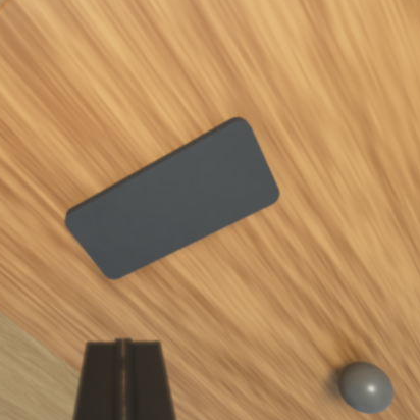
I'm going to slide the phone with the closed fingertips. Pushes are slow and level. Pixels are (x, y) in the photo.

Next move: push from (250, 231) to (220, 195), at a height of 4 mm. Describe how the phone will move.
It slides, and turns counterclockwise by about 20° (seen from above).
